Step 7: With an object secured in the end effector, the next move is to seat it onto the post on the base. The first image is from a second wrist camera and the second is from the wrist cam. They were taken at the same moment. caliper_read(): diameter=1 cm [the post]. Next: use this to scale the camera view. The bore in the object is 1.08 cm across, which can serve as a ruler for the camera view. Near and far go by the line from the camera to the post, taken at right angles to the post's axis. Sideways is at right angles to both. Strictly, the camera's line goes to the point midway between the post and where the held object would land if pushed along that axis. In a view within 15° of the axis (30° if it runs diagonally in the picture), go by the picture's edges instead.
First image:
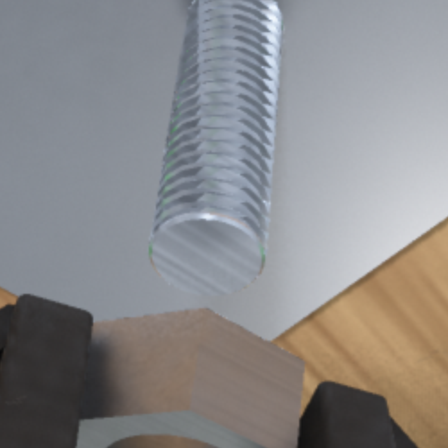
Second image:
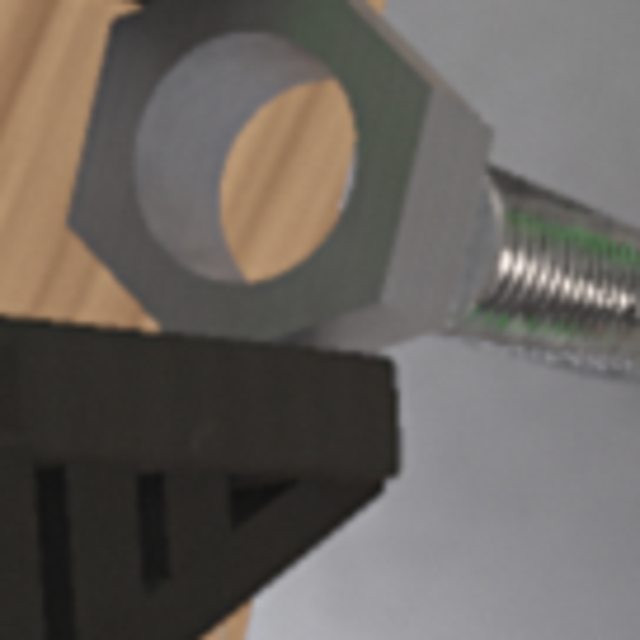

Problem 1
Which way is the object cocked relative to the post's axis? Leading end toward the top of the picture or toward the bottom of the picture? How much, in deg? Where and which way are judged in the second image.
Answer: 3° down
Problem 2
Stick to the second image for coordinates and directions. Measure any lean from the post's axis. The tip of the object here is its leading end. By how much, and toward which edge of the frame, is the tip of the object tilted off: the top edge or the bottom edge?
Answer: 3° toward the bottom edge
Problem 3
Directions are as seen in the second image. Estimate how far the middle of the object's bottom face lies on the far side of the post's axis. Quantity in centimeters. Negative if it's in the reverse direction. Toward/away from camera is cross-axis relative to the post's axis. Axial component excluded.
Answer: -0.06
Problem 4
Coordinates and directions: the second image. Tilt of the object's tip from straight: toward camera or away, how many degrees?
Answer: Away, 7°
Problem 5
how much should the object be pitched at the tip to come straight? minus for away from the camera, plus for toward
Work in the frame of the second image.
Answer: +7°
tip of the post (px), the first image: (206,258)
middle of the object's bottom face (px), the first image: (190,370)
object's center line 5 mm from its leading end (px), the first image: (181,427)
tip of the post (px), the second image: (419,236)
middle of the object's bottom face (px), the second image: (321,196)
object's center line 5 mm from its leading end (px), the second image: (276,174)
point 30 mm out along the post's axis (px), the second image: (61,112)
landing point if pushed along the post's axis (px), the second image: (431,234)
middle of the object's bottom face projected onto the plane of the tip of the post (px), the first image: (203,263)
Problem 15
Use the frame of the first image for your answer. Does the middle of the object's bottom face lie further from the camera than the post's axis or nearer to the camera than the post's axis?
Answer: further
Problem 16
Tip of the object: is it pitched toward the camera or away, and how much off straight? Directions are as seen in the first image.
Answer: Toward, 7°
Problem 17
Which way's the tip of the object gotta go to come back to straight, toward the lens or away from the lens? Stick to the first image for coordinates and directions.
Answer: Away
